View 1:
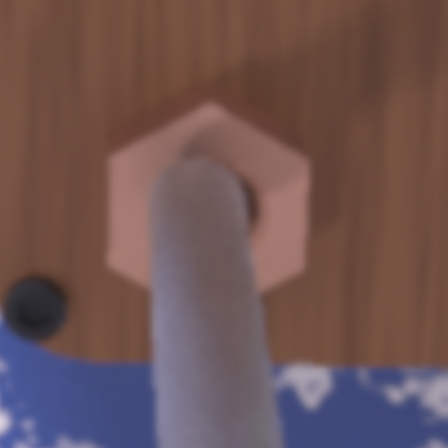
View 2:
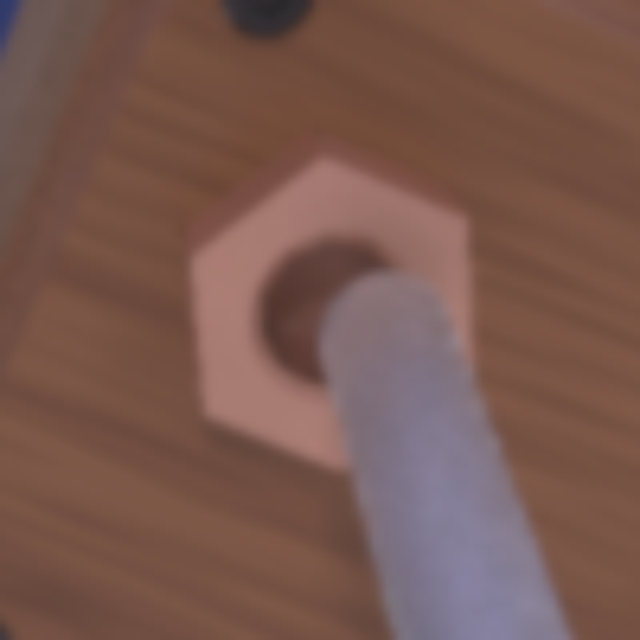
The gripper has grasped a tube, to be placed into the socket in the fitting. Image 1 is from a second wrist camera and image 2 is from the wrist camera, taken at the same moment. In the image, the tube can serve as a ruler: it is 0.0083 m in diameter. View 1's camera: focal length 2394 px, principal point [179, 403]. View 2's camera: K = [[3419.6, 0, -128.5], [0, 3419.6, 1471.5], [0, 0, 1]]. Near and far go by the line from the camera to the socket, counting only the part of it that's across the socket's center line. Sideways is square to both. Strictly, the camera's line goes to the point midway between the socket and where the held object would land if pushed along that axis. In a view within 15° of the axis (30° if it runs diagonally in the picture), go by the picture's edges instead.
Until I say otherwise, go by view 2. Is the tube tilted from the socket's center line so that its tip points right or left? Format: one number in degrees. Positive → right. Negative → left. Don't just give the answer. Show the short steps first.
Tip at [386, 338]
30 mm back along its center line: [437, 502]
If it were straight, that would be at [447, 496]
The difference has a component of 11.4 px left
At about 18.45 px/mm, that's 11.4 / 18.45 = 0.6 mm
Its tail end leans asin(0.6 / 30) = 1° that way, so its tip points right
Answer: 1

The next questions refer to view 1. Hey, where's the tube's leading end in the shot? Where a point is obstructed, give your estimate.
[195, 204]

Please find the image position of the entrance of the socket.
[208, 213]

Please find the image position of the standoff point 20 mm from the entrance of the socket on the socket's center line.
[213, 291]

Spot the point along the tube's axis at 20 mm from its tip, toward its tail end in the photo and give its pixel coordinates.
[204, 285]

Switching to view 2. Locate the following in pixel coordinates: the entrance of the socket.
[333, 318]

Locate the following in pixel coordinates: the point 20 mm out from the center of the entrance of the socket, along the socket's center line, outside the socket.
[368, 416]

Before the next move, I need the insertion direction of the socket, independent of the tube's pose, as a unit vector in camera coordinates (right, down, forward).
[0.01, -0.57, 0.82]

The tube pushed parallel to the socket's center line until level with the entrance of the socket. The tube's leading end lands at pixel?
[377, 315]

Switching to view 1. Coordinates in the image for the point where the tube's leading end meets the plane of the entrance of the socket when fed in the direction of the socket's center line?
[194, 186]
